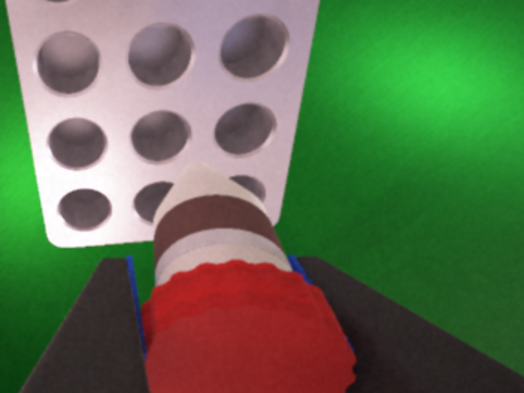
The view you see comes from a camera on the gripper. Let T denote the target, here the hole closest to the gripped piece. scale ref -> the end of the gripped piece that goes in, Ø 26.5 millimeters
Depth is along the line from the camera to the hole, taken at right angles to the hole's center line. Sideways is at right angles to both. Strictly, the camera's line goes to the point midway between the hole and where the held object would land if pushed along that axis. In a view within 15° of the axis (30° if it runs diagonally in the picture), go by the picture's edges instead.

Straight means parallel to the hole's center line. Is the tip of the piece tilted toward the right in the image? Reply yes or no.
yes

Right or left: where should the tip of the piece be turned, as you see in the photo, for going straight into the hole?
left

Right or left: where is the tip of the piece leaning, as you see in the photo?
right

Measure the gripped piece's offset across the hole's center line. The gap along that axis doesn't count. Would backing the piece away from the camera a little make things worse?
Yes

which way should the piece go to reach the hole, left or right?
right

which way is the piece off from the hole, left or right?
left
